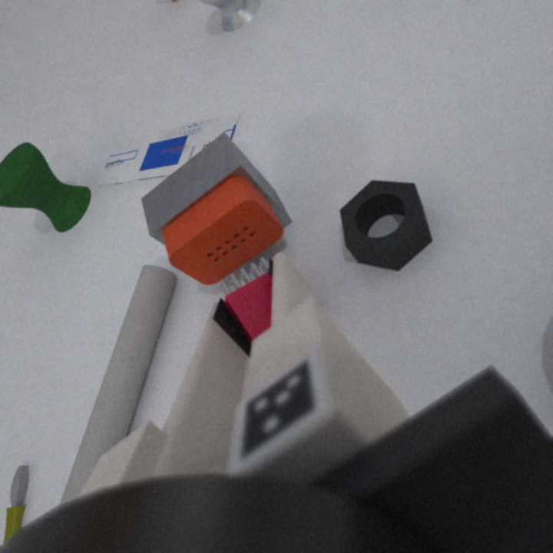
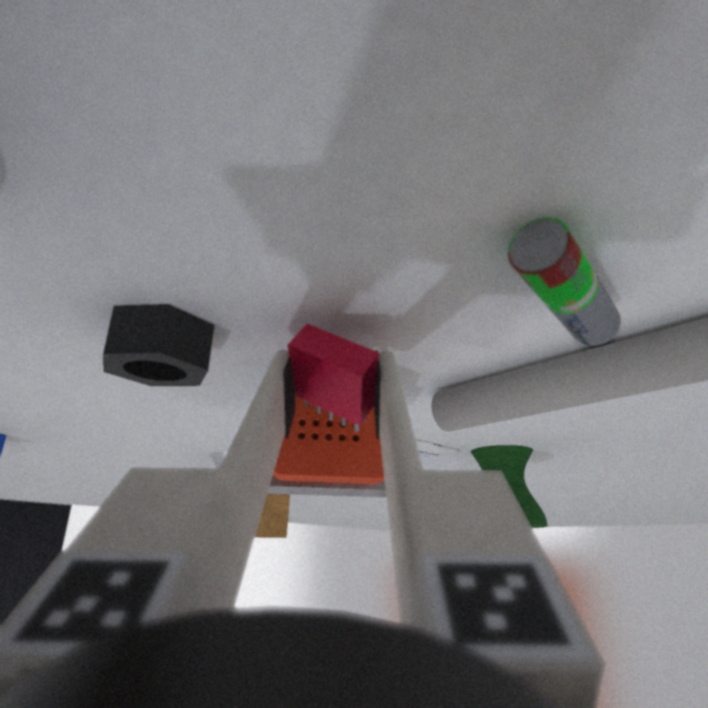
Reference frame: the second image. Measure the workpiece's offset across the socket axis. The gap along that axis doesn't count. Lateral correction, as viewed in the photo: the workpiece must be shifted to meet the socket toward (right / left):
Left

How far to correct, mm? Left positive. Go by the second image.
1.4 mm

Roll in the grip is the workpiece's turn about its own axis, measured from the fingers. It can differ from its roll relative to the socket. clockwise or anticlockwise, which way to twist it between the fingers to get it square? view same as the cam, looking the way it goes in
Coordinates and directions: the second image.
anticlockwise

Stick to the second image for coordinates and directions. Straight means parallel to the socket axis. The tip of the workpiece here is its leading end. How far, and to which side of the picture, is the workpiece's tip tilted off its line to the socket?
4° to the right

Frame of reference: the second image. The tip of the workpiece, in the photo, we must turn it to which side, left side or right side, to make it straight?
left

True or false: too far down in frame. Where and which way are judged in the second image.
False

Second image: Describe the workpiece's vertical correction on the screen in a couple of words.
Move it down

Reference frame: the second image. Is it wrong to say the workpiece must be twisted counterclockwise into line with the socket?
No

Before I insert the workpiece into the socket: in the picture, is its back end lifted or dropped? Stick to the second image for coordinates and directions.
Lifted

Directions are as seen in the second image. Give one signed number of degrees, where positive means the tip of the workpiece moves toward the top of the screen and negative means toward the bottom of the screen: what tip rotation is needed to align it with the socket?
21
